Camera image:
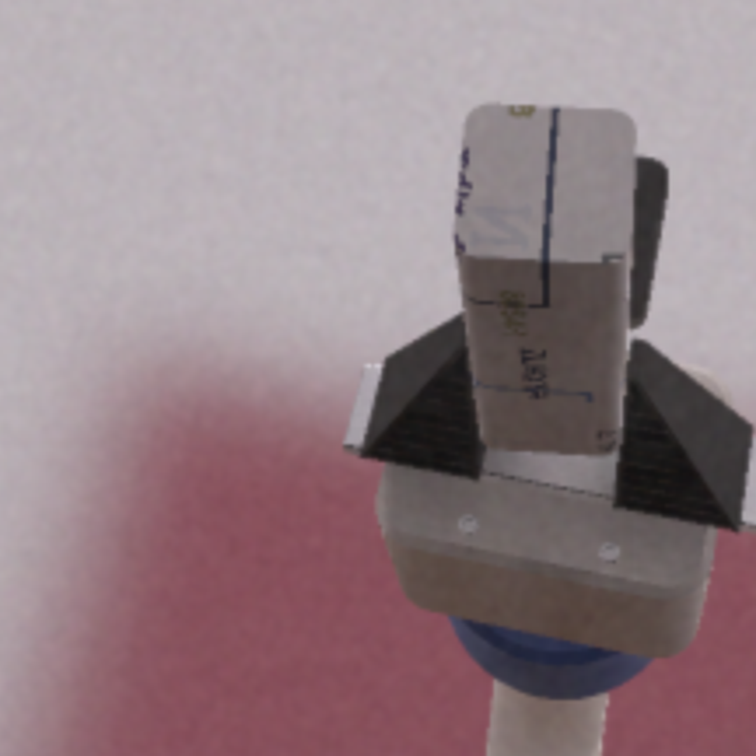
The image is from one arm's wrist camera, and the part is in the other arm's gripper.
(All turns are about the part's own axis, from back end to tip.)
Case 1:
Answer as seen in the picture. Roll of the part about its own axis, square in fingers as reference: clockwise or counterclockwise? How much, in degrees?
Counterclockwise, 7°
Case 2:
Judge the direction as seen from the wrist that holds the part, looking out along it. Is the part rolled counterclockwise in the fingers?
No
